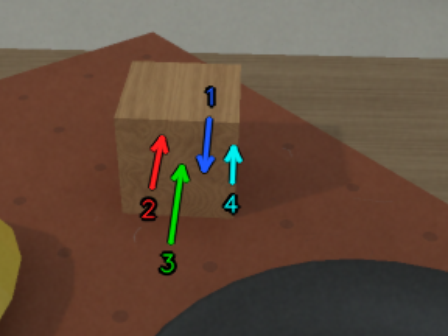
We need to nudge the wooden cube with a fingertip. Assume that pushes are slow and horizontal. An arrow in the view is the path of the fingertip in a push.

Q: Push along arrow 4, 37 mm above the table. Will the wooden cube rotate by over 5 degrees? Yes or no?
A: Yes
